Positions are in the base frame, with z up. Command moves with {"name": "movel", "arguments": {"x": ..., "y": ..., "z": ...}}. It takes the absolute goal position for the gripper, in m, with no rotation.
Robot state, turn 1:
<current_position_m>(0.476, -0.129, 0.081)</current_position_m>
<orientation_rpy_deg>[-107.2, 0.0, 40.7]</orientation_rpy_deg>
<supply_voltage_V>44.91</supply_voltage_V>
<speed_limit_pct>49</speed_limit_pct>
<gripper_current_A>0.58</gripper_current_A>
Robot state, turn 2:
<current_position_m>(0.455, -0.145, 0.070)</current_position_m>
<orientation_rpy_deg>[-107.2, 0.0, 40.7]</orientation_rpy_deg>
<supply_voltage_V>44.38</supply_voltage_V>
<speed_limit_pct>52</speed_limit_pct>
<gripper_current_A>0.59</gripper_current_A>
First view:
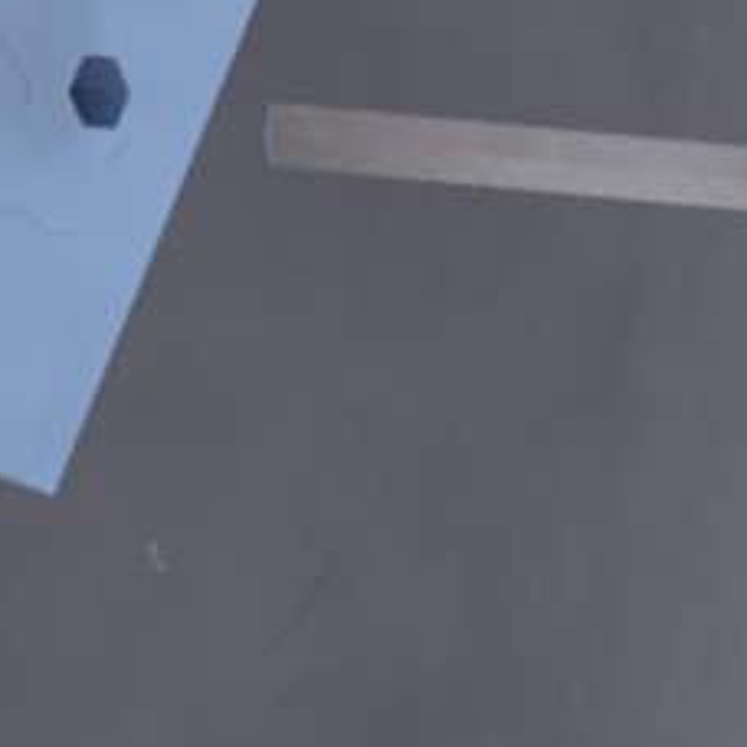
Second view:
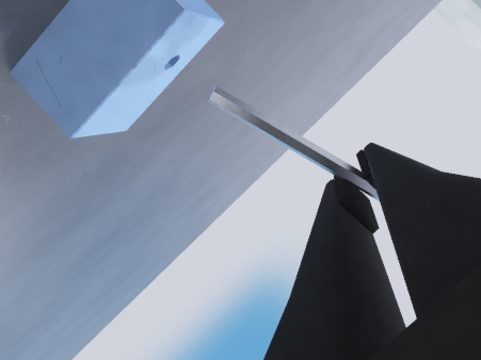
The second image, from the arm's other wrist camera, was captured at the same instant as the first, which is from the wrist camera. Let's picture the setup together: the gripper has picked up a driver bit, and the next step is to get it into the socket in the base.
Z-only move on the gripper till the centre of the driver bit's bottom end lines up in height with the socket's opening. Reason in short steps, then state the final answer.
Now at (0.455, -0.145, 0.070)
Move by (0.000, 0.000, -0.011)
x: 0.455 + 0.000 = 0.455
y: -0.145 + 0.000 = -0.145
z: 0.070 - 0.011 = 0.059
=> {"name": "movel", "arguments": {"x": 0.455, "y": -0.145, "z": 0.059}}

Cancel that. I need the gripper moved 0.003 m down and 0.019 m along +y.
{"name": "movel", "arguments": {"x": 0.455, "y": -0.126, "z": 0.067}}

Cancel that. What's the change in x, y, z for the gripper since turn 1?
(-0.021, -0.016, -0.011)
